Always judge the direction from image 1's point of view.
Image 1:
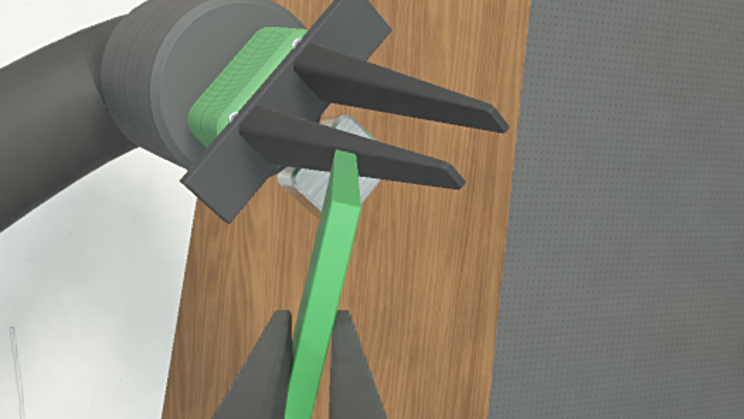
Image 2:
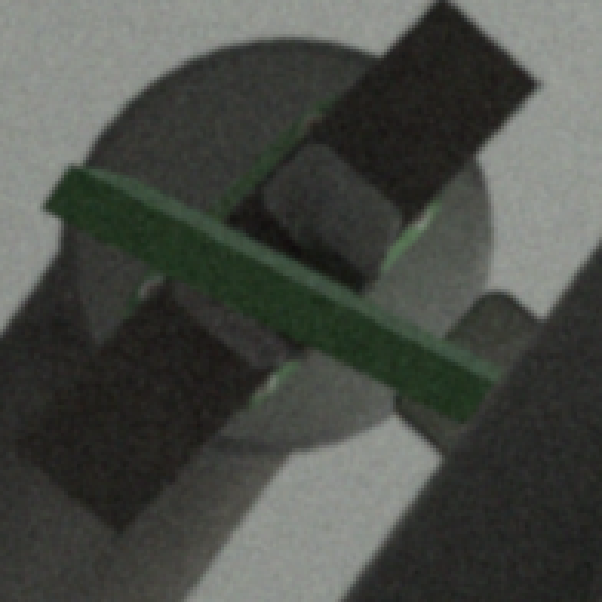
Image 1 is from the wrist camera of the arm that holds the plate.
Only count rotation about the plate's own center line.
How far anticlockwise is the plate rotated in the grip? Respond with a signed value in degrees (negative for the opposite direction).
-13
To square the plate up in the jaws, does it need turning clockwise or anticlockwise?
anticlockwise
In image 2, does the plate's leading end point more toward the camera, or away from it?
toward
